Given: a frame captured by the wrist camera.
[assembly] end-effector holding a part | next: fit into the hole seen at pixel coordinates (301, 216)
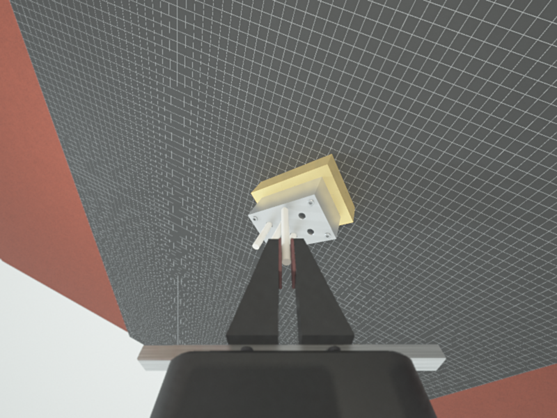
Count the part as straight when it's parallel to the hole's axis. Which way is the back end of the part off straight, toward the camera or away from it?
Toward the camera, by 8°.
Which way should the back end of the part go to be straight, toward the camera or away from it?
Away from the camera, by 8°.
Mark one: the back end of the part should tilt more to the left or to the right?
left
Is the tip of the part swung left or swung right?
It's swung left.
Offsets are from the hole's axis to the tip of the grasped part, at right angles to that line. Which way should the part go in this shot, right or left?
It should go right.
